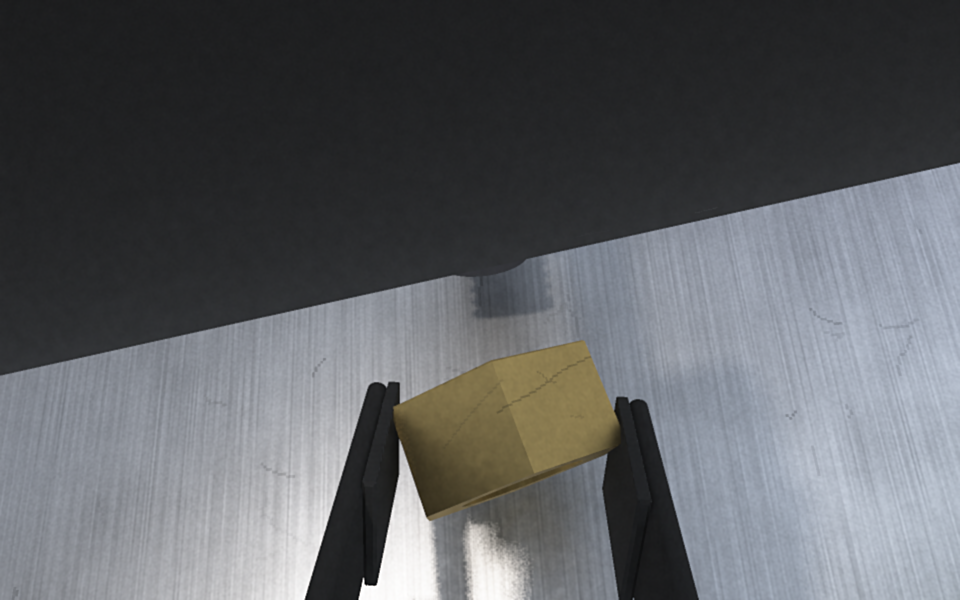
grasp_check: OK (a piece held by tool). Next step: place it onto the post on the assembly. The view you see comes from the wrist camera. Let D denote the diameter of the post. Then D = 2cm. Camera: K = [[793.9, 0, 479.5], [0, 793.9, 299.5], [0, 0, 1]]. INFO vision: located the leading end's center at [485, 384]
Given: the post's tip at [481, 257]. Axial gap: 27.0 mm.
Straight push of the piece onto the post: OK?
No. Swing the piece's rear end 15° to the left and 5° toward the viewer, pivoting on its leading end. Move the piece 0.2 cm to the right and 0.9 cm away from the viewer. Then guide it straight on.
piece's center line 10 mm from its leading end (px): [507, 442]
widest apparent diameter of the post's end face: 96 px
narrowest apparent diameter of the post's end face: 39 px
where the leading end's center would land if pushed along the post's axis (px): [470, 238]
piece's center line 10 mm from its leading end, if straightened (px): [492, 444]
